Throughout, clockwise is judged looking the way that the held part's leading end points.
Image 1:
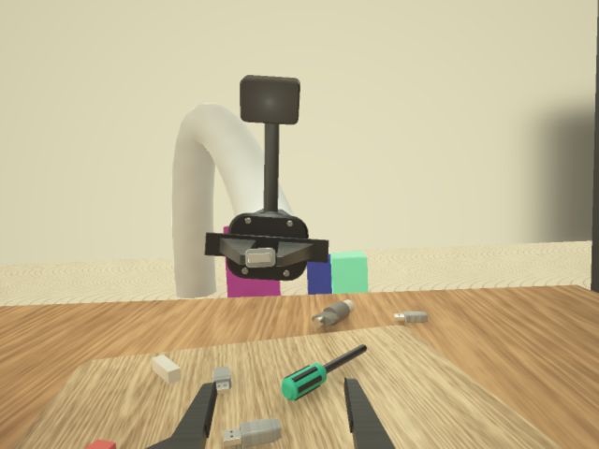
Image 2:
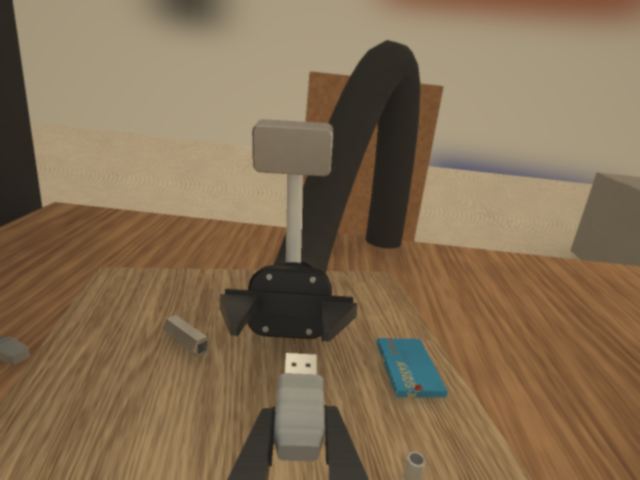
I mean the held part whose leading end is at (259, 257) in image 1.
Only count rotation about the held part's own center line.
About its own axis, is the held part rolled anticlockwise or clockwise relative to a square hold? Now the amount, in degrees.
Clockwise, 7°
